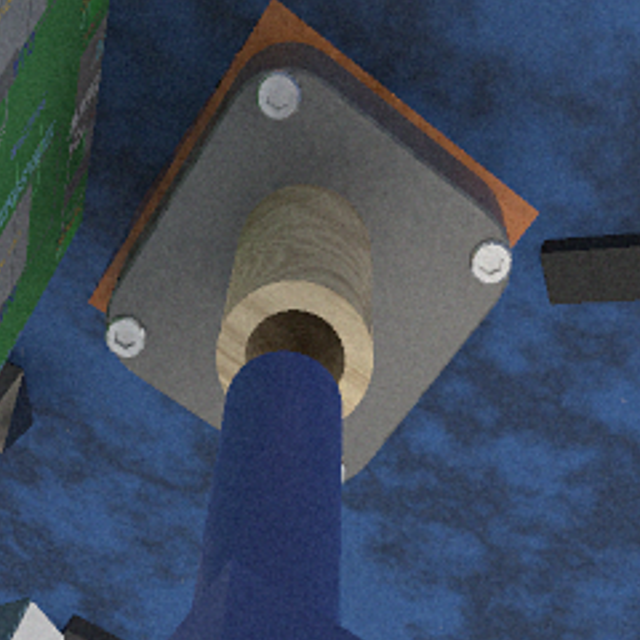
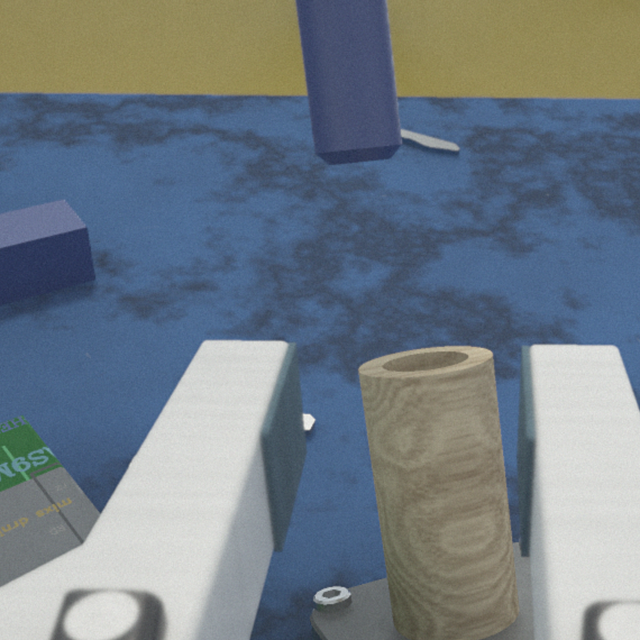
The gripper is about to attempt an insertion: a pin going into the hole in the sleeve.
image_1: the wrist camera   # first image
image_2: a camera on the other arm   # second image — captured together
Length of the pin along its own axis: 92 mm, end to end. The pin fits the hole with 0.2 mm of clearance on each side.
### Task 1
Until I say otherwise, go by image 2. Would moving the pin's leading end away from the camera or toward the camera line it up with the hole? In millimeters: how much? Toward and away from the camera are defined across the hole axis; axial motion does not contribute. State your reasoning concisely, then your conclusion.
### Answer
Image 2: tip at (360, 162), hole at (425, 361)
Image 1: tip at (284, 401), hole at (294, 360)
Let g be the gap along the axis, d the offset away from image 2's camera, and s the offset to the right in image 2
s ≈ -6.3 mm
In image 2 it looks 32.3 mm out along the axis: 0.98 g + 0.2 d = 32.3
In image 1 it looks -0.7 mm across the axis (right is positive): 0.76 d + 0.65 s = -0.7
Solving: g = 32.0 mm, d = 4.5 mm
Answer: toward, 4.5 mm
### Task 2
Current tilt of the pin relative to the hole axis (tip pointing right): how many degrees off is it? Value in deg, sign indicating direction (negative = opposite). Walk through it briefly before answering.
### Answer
Tip at (360, 162)
20 mm back along its center line: (344, 27)
If it were straight, that would be at (342, 28)
The difference has a component of 1.9 px right
At about 6.56 px/mm, that's 1.9 / 6.56 = 0.3 mm
Its rear end leans asin(0.3 / 20) = 1° that way, so its tip points left
Answer: -1
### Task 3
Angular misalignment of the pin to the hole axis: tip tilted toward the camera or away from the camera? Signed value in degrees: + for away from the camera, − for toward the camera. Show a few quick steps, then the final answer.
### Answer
Tip at (360, 162)
20 mm back along its center line: (344, 27)
If it were straight, that would be at (342, 28)
The difference has a component of 0.1 px toward the camera
At about 0.83 px/mm, that's 0.1 / 0.83 = 0.1 mm
Its rear end leans asin(0.1 / 20) = 0° that way
Answer: 0
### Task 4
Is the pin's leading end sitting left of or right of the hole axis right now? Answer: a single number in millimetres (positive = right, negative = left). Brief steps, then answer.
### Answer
Tip at (360, 162), hole at (425, 361)
Gap along the axis ≈ 32.1 mm
Pushed straight in, it lands at (386, 360)
Its miss has a component of 38.8 px left
Scale that way ≈ 6.13 px/mm
Offset = 38.8 / 6.13 = 6.3 mm
Answer: -6.3
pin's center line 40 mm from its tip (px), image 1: (269, 576)
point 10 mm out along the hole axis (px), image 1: (291, 389)
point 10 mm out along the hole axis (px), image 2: (418, 299)
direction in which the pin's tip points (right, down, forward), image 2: [0.10, 0.96, 0.25]
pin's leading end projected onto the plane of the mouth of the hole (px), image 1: (294, 304)
